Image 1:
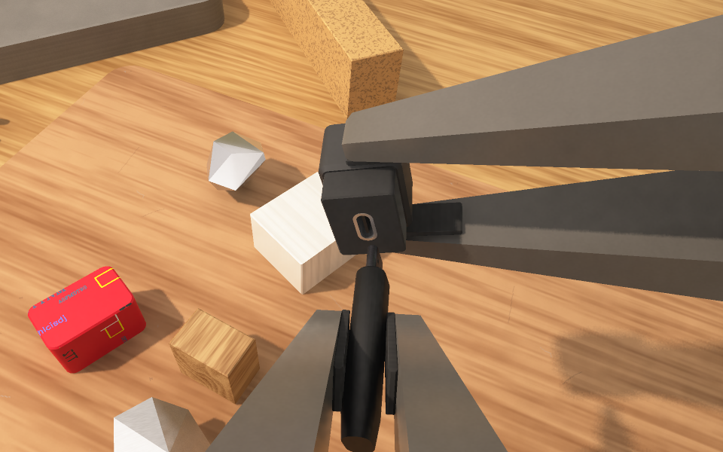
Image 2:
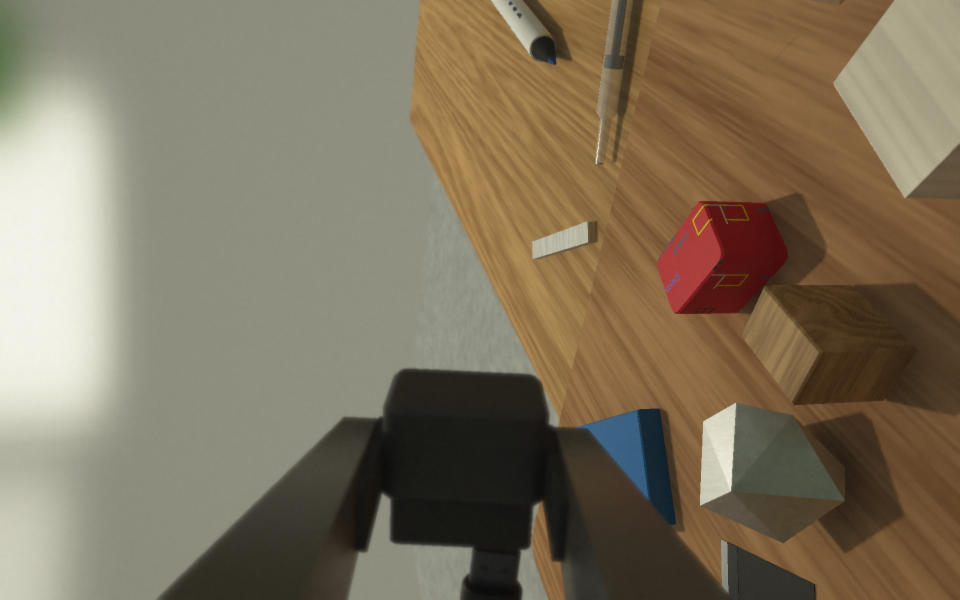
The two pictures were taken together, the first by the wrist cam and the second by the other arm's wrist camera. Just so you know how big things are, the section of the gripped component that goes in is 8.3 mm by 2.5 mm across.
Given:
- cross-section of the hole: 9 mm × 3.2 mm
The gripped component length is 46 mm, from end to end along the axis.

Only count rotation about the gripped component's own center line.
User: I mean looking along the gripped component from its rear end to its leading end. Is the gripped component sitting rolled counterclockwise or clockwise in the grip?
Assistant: counterclockwise
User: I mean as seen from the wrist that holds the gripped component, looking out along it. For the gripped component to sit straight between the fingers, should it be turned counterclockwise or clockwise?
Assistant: clockwise
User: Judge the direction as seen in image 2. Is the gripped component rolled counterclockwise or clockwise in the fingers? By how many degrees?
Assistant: 14 degrees clockwise
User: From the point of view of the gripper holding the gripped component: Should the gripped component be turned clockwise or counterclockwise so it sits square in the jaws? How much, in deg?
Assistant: 14 degrees clockwise
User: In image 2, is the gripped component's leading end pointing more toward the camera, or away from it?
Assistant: toward
